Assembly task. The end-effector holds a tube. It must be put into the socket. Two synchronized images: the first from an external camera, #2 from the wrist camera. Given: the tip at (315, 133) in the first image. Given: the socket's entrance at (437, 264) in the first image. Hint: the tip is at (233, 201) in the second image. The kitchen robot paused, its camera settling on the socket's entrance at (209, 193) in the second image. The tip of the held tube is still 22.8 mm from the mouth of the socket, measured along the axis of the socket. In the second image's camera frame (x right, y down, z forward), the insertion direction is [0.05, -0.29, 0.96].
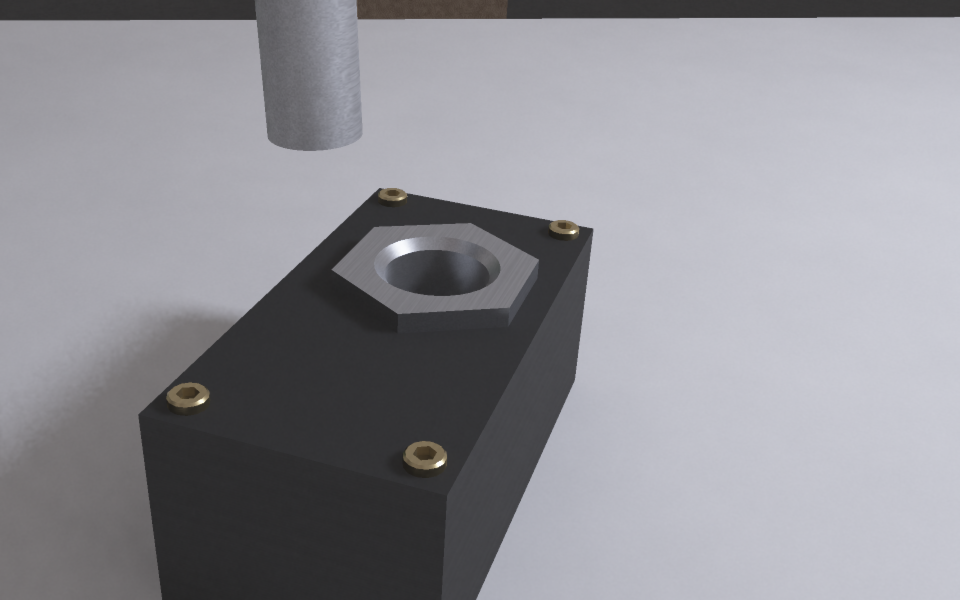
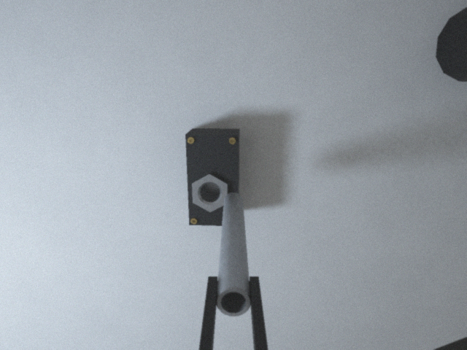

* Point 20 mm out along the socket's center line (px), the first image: (441, 168)
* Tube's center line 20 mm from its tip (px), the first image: (307, 26)
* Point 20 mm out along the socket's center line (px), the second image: (207, 200)
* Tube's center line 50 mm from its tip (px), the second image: (233, 225)
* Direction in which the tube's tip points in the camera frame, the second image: [0.00, -0.29, 0.96]
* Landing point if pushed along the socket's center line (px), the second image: (234, 192)
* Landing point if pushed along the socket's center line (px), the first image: (317, 243)
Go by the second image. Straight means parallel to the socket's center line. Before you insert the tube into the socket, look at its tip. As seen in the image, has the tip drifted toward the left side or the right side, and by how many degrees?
The left side, 3 degrees
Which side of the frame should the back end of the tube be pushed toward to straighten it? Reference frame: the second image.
Left
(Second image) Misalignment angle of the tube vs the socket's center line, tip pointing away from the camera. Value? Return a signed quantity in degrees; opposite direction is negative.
1
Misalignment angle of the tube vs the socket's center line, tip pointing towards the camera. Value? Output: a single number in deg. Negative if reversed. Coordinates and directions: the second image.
-1
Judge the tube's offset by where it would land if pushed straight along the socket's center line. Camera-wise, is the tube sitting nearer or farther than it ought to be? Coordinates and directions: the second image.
nearer
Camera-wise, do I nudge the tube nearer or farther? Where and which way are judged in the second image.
farther
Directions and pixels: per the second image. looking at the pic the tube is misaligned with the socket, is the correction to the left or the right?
to the left
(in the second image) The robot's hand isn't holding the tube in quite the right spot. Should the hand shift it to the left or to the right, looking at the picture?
It should shift it to the left.
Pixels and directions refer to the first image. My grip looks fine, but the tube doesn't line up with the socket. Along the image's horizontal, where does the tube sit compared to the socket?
To the left of it.
